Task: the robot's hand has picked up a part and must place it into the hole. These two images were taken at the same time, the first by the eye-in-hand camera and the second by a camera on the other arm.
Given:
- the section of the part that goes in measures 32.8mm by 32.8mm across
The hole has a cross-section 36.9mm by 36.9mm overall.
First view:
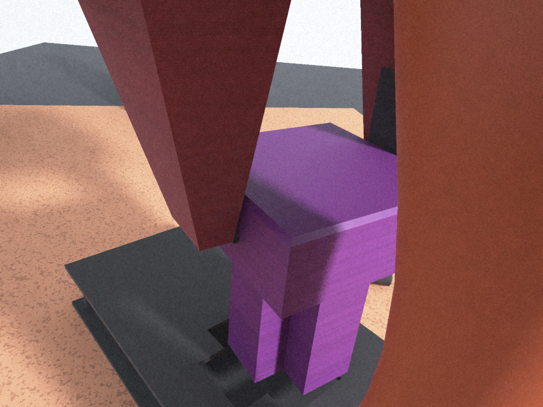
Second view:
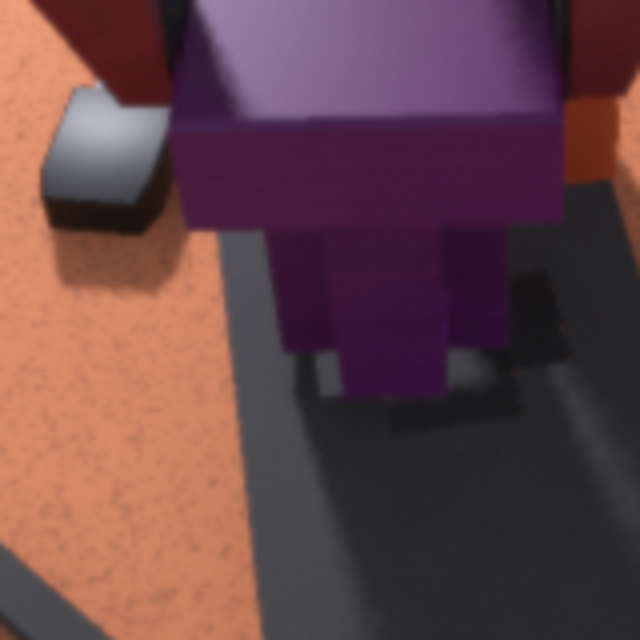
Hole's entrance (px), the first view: (270, 352)
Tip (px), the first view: (290, 343)
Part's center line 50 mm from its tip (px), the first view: (312, 191)
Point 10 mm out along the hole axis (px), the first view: (273, 327)
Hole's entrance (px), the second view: (438, 331)
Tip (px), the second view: (397, 318)
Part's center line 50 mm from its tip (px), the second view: (374, 45)
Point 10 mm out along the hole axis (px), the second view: (435, 284)
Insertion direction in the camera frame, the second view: [-0.01, 0.62, 0.78]
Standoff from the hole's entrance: 0.18 cm
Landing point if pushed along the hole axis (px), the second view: (398, 327)
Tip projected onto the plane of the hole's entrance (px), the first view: (289, 347)
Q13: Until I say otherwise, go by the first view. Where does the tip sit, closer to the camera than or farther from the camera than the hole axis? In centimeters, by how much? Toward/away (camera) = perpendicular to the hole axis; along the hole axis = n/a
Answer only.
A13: Farther, 0.29 cm
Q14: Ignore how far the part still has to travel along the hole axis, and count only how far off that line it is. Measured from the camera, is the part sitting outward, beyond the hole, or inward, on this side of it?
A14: Outward
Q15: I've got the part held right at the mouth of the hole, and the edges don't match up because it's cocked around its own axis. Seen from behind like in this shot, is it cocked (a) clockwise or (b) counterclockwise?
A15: a
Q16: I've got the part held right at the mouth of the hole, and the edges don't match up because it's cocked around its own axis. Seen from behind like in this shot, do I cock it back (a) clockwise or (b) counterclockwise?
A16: b
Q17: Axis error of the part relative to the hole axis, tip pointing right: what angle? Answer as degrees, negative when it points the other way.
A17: -1
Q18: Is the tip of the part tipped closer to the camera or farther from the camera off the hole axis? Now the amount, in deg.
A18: Farther, 1 degree
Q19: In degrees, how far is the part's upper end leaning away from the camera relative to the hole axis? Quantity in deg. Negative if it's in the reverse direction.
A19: -1
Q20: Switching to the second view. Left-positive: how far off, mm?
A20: 5.8 mm
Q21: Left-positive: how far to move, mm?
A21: -5.8 mm
